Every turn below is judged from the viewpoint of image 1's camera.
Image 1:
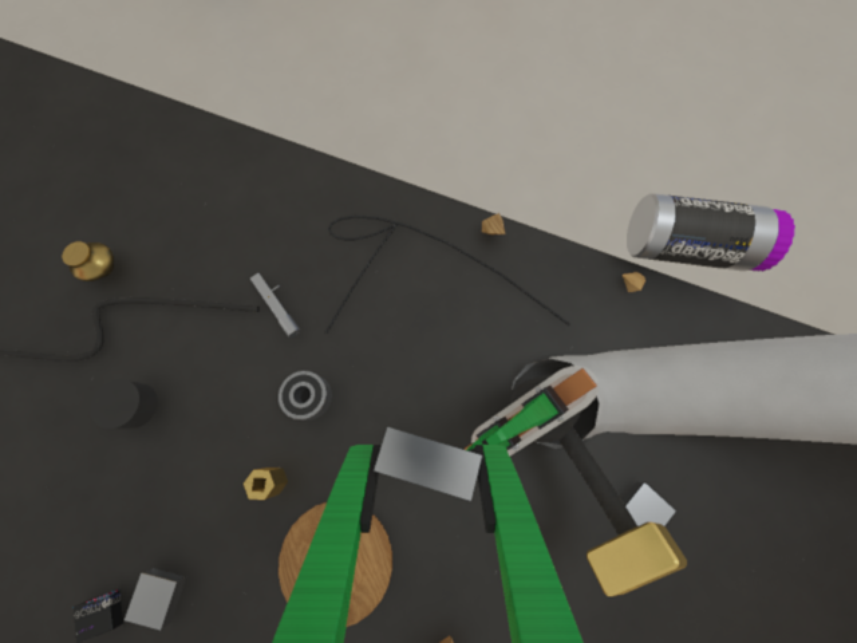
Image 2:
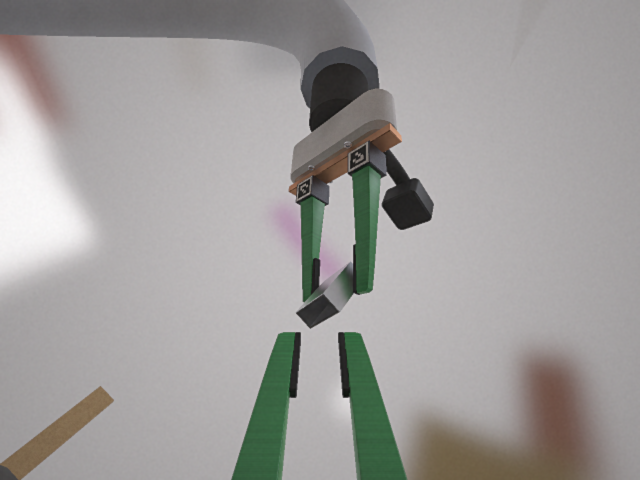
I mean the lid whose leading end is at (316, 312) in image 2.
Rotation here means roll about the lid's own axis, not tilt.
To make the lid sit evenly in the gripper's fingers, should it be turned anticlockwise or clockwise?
anticlockwise
